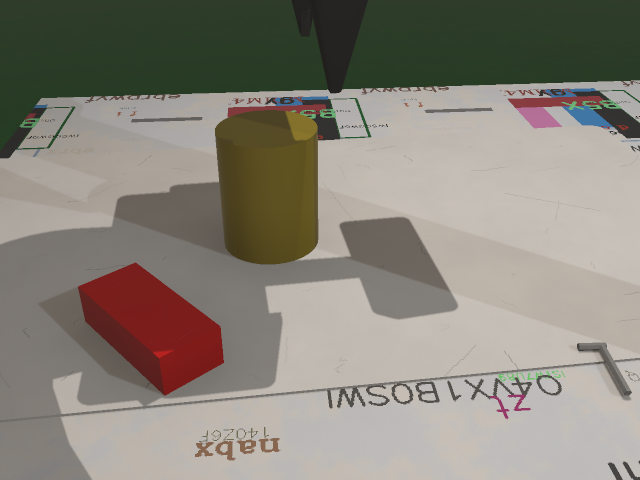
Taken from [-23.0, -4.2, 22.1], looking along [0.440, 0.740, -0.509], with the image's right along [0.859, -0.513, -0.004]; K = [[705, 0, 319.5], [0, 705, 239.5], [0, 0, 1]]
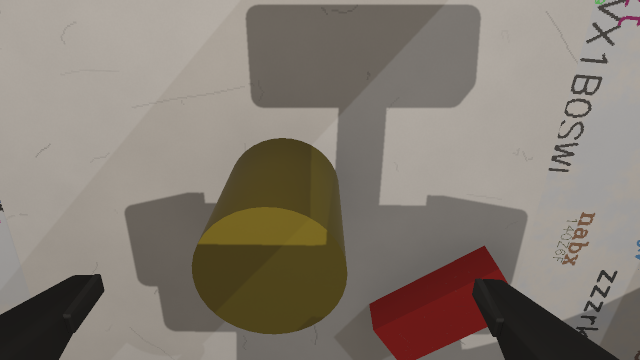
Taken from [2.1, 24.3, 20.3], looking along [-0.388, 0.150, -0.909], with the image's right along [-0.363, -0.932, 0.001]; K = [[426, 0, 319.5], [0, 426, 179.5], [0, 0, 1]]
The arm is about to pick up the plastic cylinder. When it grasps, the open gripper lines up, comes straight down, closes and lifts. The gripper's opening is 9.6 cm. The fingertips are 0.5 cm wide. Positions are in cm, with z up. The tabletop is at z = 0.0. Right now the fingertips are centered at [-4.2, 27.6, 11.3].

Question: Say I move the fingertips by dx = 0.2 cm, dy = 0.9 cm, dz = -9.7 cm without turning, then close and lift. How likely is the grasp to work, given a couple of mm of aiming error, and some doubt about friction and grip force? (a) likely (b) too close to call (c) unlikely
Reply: b

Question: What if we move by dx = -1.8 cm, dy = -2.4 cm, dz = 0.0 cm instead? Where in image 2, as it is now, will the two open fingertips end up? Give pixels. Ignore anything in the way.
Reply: [218, 306] and [576, 310]
